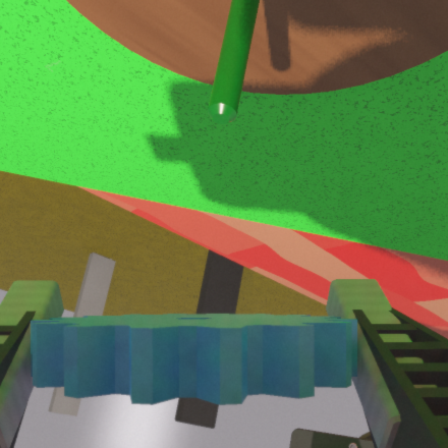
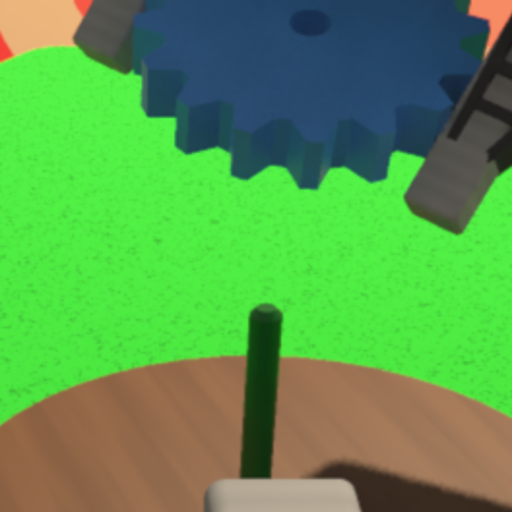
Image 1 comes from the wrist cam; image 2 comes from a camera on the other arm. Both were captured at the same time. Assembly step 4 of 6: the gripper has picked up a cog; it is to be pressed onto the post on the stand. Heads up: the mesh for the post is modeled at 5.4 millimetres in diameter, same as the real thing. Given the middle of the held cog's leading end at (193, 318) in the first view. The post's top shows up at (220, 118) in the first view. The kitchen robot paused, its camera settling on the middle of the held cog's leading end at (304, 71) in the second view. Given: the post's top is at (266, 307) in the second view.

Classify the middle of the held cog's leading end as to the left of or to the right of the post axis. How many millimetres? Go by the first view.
right, 2 mm
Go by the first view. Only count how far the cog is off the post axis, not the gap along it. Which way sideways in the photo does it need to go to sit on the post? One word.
left
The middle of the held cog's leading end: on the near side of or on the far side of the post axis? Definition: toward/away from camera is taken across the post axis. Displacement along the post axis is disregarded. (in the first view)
near side
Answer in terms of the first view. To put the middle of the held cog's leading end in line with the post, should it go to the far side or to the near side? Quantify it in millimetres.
far side, 2 mm
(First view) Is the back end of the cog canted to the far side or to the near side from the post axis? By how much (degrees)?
far side, 14°
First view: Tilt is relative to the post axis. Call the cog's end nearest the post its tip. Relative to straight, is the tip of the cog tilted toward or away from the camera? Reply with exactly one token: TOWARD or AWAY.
TOWARD
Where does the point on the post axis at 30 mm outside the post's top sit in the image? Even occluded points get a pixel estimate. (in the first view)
(188, 274)
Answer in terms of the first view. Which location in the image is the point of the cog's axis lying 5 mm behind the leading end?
(193, 350)
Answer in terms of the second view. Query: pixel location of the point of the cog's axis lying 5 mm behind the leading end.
(308, 42)
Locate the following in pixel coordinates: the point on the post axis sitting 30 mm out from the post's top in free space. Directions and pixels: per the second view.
(278, 123)
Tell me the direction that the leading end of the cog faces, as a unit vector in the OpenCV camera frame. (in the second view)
[0.04, 0.56, 0.83]
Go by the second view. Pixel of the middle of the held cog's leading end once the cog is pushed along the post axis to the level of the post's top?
(286, 306)
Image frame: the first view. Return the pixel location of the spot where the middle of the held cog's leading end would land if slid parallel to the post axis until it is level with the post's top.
(234, 113)
